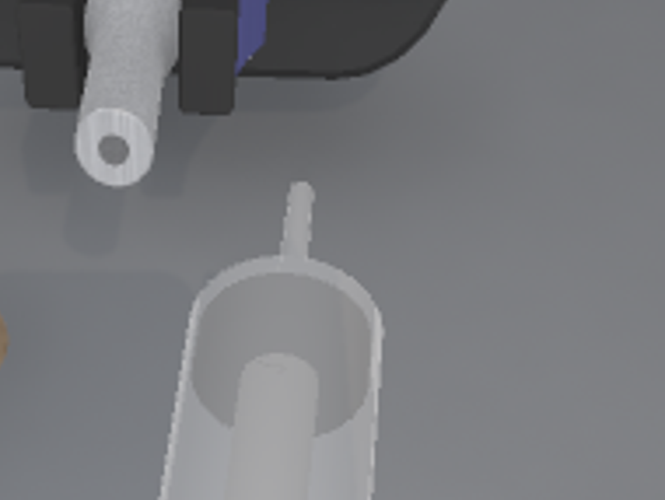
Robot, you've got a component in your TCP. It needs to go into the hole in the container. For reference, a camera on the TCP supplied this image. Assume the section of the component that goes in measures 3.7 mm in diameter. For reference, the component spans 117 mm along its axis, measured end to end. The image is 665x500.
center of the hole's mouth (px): [113, 150]
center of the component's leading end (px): [301, 191]
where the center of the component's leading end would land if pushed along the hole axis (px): [301, 122]
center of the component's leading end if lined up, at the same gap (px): [102, 218]
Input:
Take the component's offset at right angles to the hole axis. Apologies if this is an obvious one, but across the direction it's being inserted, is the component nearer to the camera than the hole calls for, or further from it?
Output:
nearer
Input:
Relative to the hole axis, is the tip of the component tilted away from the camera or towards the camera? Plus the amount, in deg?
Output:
towards, 7°
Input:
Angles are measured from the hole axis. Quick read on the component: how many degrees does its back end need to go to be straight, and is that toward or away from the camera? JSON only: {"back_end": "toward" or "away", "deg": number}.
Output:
{"back_end": "toward", "deg": 7}
